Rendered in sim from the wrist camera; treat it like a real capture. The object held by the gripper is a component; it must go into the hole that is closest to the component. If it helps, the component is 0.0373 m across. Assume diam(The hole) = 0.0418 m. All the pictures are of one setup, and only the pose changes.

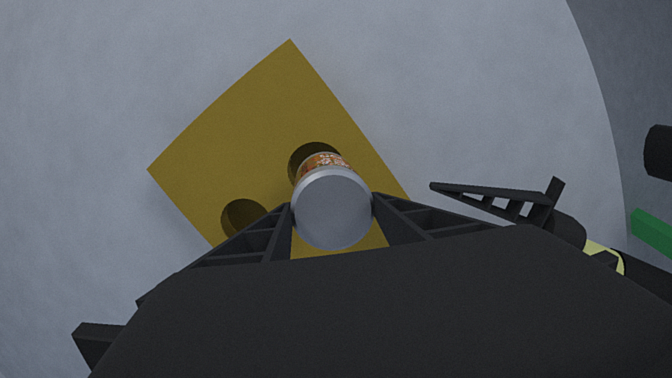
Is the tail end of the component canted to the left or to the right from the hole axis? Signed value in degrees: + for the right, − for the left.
3.4
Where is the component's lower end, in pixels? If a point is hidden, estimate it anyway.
(325, 180)
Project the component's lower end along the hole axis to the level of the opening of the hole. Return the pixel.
(325, 170)

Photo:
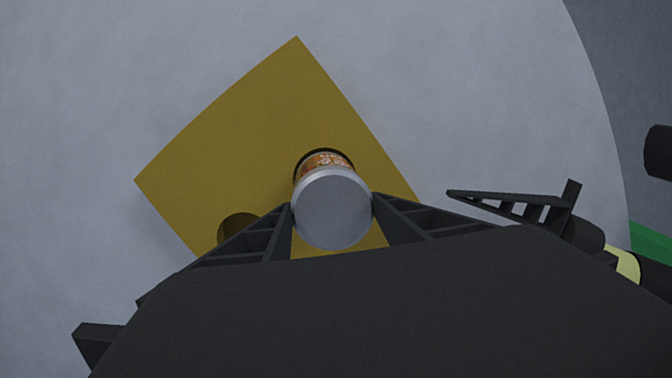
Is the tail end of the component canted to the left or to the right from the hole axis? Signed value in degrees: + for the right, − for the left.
0.0
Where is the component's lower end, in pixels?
(325, 180)
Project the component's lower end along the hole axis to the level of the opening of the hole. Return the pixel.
(324, 179)

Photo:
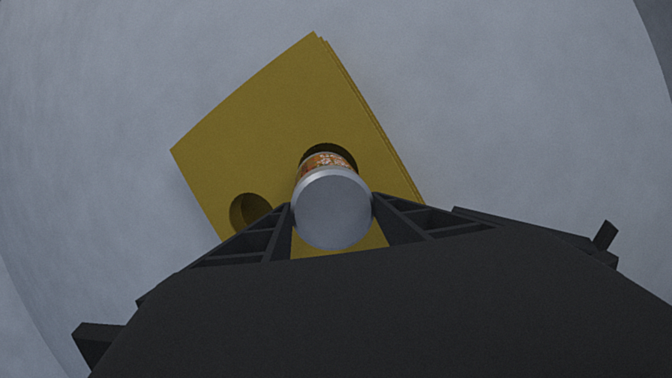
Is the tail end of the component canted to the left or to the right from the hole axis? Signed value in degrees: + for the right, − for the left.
19.1
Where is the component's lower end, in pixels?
(325, 180)
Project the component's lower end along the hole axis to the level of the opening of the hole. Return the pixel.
(327, 178)
